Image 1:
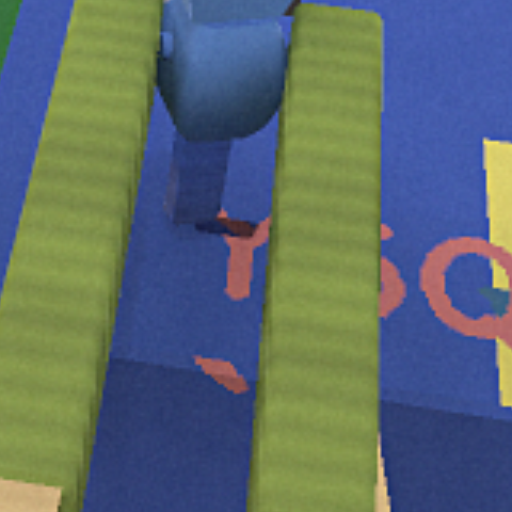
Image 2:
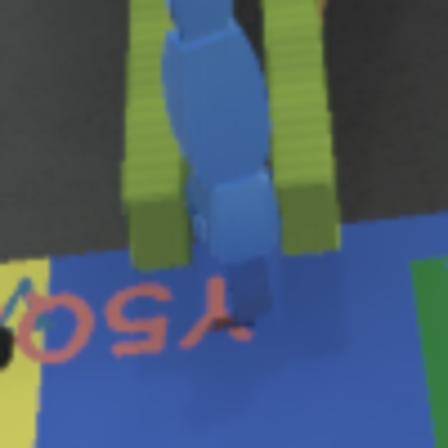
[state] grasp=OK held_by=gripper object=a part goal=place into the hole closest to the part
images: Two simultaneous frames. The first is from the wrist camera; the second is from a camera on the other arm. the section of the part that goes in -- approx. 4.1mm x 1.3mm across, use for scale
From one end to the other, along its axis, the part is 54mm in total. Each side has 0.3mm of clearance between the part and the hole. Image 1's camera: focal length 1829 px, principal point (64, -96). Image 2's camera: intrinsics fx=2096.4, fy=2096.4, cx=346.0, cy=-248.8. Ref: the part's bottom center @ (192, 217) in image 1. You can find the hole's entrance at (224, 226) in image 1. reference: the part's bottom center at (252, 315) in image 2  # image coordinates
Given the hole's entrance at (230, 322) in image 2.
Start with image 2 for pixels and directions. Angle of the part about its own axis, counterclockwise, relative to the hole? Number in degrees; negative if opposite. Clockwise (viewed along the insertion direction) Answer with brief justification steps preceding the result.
Across its bottom, its midline runs from (237, 321) to (268, 308)
Matched to the hole, that would run from (236, 317) to (269, 312)
So it's rolled about 23° counterclockwise
=> 23
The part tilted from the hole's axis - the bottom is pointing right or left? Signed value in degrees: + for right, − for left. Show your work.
Bottom at (252, 315)
30 mm back along its center line: (210, 69)
If it were straight, that would be at (217, 67)
The difference has a component of 6.6 px left
At about 10.99 px/mm, that's 6.6 / 10.99 = 0.6 mm
Its upper end leans asin(0.6 / 30) = 1° that way, so its bottom points right
=> 1
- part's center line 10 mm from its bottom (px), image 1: (211, 106)
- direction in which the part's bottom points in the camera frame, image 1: [-0.09, 0.84, 0.54]
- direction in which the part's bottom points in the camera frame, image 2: [0.11, 0.87, 0.47]
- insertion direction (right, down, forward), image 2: [0.09, 0.88, 0.47]
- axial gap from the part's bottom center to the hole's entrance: 0.5 mm
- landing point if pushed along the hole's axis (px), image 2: (253, 318)
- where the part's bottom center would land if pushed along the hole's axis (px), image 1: (191, 223)
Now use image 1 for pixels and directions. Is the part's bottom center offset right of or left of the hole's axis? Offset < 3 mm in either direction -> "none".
none
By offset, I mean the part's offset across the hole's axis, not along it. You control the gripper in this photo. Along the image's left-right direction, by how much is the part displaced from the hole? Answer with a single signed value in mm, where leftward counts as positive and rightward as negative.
+2.3 mm
